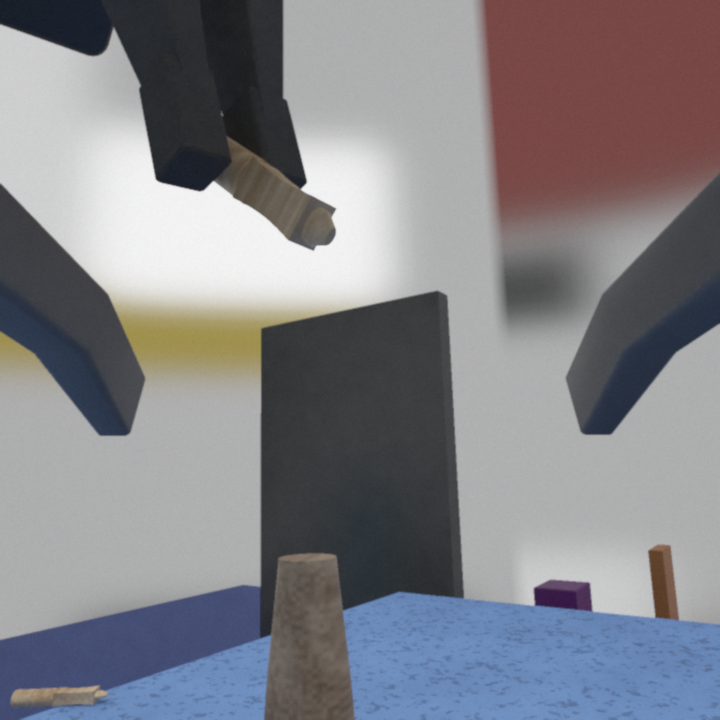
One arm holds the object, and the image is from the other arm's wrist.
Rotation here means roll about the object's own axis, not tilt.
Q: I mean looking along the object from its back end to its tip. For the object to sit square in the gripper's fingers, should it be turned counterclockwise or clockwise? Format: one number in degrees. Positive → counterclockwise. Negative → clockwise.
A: -10
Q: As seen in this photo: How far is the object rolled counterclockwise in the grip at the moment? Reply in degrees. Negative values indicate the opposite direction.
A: -10
